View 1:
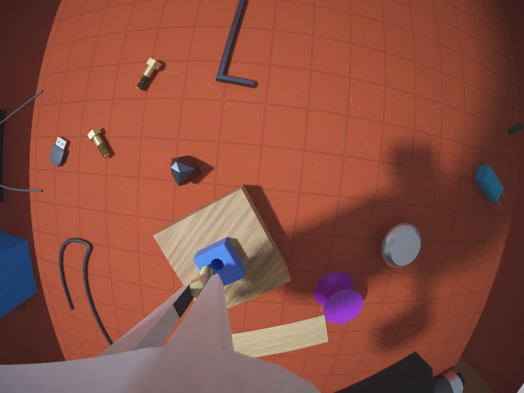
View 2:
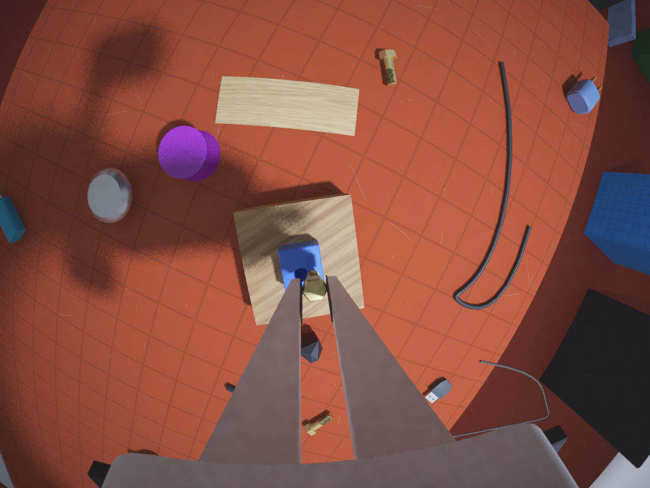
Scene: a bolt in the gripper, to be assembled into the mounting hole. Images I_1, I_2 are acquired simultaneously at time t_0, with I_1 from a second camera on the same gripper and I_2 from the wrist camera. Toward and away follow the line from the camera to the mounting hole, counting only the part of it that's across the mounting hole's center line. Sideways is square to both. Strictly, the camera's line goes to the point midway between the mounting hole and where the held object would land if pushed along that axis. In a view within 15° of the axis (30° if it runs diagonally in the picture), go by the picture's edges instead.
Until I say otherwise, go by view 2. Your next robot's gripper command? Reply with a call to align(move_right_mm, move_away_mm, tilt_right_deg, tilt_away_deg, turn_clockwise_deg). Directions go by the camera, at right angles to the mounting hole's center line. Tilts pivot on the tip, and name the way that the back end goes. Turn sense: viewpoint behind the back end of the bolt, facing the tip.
align(-7.3, -0.5, 2, 1, 0)
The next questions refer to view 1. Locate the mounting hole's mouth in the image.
(217, 264)
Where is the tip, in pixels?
(206, 270)
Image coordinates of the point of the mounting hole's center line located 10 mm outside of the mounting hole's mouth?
(215, 270)
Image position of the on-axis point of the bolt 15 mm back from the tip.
(203, 280)
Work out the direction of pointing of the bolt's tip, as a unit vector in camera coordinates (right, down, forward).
[-0.05, -0.16, 0.99]
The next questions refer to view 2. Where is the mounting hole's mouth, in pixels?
(301, 274)
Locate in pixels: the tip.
(312, 276)
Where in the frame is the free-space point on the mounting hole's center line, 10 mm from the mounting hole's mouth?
(301, 279)
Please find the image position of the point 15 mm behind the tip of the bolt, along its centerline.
(313, 283)
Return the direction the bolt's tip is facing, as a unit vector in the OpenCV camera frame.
[-0.06, -0.17, 0.98]
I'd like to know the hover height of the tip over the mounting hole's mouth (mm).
4.7
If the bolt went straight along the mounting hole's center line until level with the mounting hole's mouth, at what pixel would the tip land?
(312, 273)
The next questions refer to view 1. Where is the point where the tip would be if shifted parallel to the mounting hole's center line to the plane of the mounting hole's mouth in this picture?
(208, 268)
